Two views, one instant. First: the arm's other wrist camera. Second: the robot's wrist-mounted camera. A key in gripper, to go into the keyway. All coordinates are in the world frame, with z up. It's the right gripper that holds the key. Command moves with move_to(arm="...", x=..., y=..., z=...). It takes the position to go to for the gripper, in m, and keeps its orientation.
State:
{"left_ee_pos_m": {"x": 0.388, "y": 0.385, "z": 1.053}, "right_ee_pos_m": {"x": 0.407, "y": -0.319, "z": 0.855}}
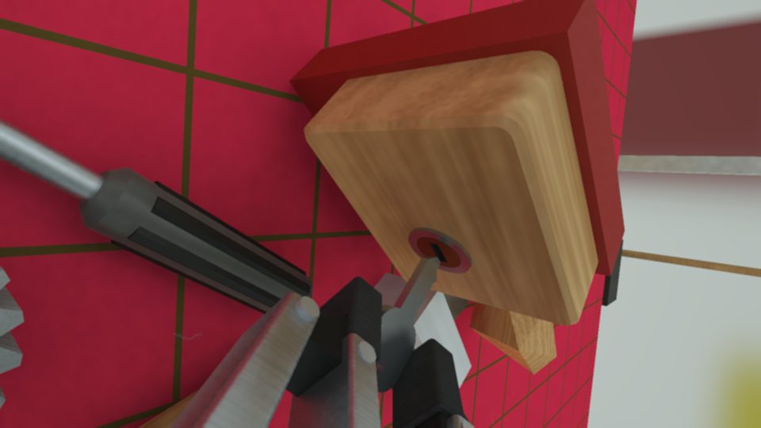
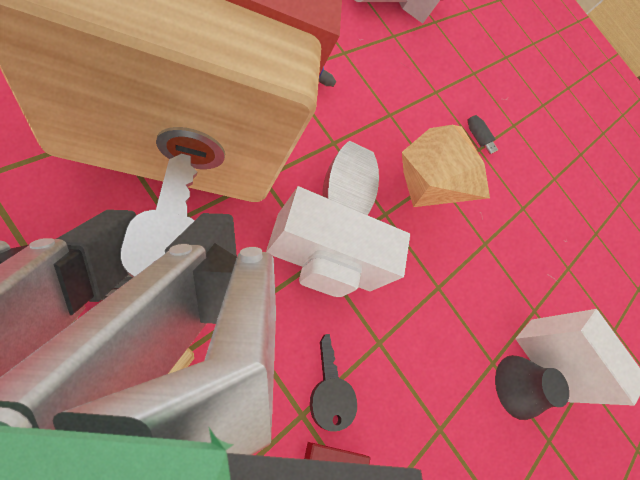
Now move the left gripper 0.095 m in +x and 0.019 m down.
move_to(arm="left", x=0.483, y=0.385, z=1.034)
